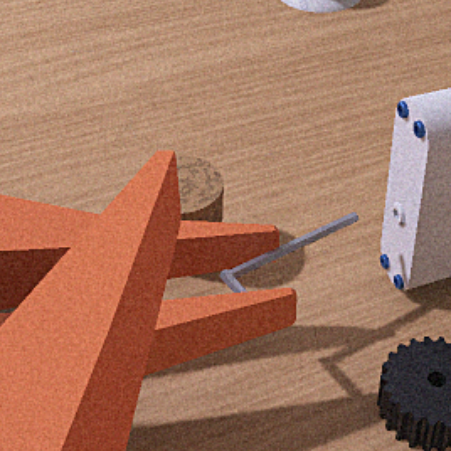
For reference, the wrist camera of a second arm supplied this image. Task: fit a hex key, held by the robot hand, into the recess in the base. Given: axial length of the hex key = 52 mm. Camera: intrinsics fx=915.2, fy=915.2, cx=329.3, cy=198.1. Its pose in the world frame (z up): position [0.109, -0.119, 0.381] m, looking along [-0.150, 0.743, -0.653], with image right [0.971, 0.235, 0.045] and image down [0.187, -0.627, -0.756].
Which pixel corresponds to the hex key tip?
(356, 216)
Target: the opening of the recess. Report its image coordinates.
(395, 214)
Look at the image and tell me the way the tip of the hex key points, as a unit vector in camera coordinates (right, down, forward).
[0.80, -0.36, 0.47]
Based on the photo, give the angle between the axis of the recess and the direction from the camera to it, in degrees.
67°
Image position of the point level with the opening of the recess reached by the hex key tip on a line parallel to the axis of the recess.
(390, 207)
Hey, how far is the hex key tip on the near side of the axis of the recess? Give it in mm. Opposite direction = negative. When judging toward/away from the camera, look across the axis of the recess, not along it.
-2.8
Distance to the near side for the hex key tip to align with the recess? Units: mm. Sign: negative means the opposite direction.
2.8
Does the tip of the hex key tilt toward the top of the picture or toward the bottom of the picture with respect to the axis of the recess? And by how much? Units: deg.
up, 9°
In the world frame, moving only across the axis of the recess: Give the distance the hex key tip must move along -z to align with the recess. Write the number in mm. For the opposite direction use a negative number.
-0.1
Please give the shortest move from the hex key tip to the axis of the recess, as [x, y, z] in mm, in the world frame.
[2.3, -3.0, 0.1]
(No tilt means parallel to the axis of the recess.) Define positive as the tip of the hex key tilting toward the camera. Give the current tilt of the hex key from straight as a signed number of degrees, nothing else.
-9
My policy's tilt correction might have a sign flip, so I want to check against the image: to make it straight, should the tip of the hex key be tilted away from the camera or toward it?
The tip should be tilted toward the camera.
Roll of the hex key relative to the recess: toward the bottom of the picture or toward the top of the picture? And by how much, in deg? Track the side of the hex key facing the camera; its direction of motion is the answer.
Can't tell exactly from this view: somewhere between 24° up and 46° down. A closer look or another angle would help.
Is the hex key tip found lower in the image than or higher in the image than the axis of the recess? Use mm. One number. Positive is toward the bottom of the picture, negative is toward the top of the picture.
-2.6
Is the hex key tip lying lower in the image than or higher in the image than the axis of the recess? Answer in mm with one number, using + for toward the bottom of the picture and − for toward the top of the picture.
-2.6
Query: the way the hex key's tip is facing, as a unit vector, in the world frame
[0.64, 0.77, 0.00]
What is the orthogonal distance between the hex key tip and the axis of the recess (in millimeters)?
3.8 mm
